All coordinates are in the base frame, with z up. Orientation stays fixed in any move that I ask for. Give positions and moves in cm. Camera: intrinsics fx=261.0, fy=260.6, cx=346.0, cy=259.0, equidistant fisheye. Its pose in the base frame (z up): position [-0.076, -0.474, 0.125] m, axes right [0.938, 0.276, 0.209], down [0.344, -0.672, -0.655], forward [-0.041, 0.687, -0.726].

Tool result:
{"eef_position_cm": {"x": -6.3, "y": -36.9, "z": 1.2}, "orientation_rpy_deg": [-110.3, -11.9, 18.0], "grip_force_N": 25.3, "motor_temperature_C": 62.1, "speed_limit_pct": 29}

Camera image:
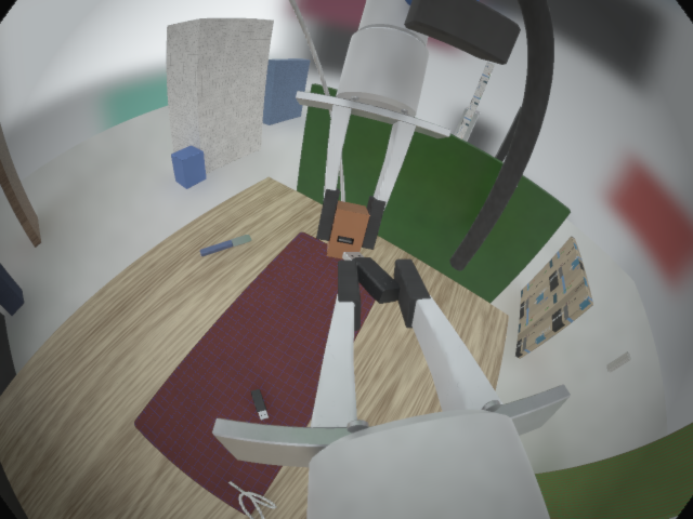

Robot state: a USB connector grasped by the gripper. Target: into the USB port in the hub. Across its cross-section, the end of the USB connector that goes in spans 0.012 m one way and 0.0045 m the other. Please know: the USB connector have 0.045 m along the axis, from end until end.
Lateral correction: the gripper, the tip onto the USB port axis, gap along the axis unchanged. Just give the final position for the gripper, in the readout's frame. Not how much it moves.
{"x": -6.5, "y": -37.0, "z": 1.1}

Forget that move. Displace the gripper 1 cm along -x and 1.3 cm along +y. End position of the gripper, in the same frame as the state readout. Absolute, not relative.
{"x": -7.3, "y": -35.6, "z": 1.2}
